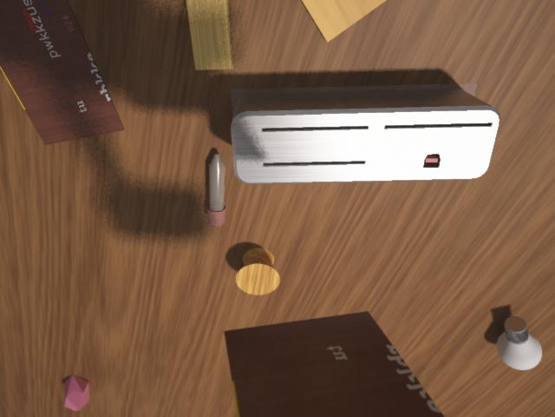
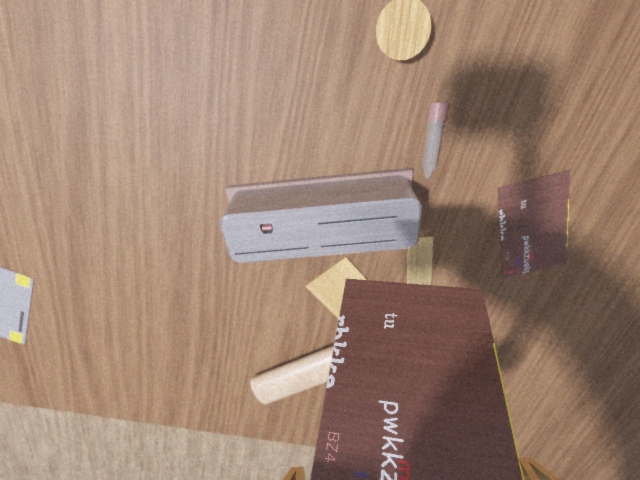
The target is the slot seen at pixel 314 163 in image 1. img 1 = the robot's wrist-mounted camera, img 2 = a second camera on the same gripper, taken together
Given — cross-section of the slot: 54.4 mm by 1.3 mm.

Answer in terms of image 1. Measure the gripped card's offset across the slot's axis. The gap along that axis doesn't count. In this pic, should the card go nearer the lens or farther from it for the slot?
Nearer
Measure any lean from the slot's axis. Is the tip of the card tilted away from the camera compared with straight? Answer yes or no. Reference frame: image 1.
yes
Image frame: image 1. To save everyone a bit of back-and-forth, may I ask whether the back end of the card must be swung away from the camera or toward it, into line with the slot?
Away
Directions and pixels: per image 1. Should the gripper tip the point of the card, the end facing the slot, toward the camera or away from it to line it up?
Toward the camera
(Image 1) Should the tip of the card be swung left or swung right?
It should be swung right.
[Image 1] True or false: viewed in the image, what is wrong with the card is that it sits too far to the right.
False
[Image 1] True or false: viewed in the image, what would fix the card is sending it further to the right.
True
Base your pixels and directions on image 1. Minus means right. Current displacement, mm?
16.9 mm
